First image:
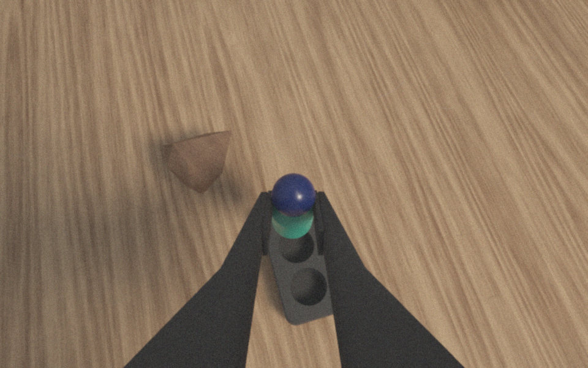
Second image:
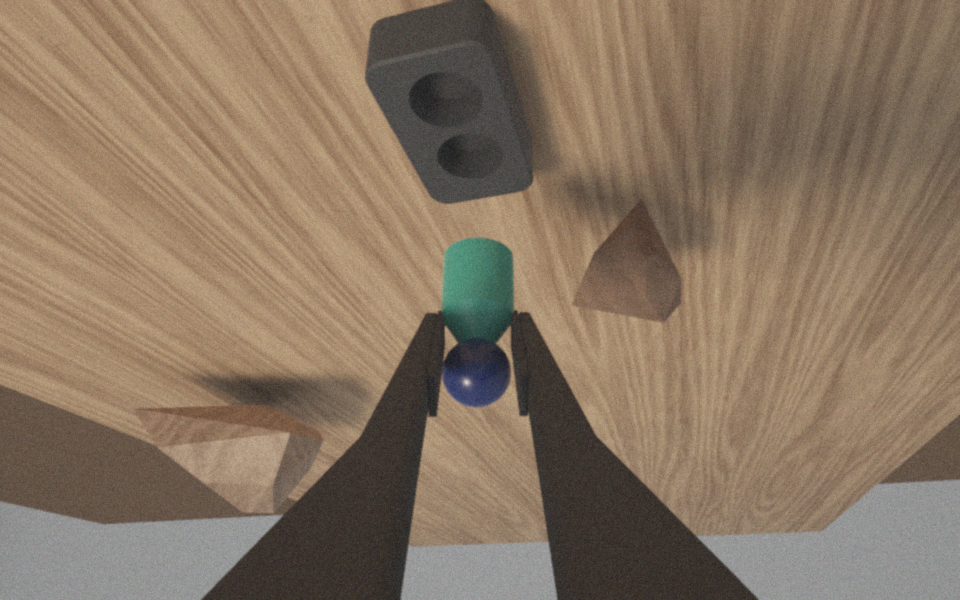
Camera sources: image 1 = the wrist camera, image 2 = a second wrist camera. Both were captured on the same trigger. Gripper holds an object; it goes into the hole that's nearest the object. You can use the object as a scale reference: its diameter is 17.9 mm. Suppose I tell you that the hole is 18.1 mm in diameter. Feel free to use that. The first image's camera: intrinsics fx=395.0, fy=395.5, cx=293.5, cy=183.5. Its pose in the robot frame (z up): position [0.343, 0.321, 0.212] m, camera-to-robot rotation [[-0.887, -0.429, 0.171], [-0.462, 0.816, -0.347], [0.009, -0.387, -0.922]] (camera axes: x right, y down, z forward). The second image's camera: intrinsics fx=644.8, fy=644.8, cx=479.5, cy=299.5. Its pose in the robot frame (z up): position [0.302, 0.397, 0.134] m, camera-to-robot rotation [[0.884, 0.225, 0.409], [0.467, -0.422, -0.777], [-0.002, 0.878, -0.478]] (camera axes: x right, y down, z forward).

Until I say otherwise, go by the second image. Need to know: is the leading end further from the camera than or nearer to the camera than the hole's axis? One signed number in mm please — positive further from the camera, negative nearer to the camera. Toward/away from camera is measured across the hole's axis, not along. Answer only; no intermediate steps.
4.5

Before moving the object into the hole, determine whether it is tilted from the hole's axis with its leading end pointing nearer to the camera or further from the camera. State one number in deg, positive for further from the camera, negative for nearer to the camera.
2.1

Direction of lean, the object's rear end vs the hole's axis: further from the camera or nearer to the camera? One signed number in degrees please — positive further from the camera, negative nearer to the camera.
-2.1
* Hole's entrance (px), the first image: [296, 245]
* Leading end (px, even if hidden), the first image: [292, 218]
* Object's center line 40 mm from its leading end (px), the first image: [293, 187]
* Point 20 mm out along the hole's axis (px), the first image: [297, 234]
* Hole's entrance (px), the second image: [470, 157]
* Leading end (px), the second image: [478, 256]
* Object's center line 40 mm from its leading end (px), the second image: [476, 403]
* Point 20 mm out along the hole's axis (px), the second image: [469, 217]
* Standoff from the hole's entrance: 29.2 mm
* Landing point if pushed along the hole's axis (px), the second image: [478, 168]
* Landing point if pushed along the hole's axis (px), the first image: [291, 236]
